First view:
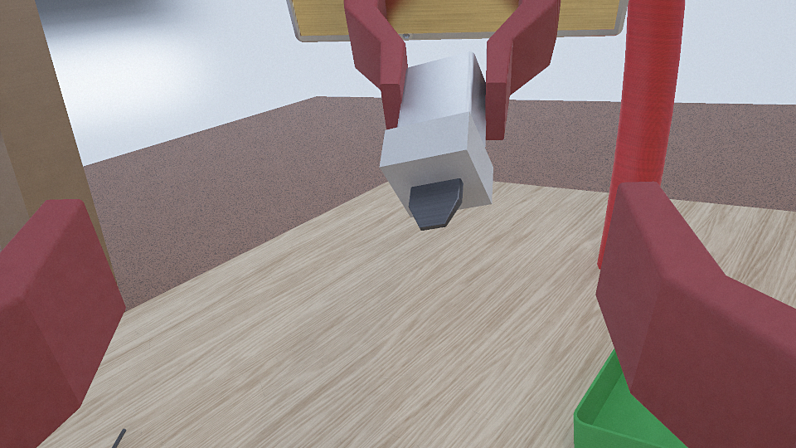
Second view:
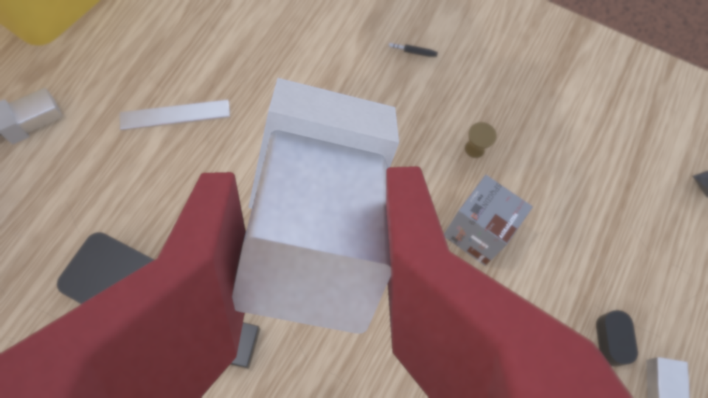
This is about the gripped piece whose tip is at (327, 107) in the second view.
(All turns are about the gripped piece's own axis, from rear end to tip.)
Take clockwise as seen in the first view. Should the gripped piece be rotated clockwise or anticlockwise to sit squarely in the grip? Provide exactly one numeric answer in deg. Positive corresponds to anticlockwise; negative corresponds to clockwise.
-17.2
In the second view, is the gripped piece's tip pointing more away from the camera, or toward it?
Away
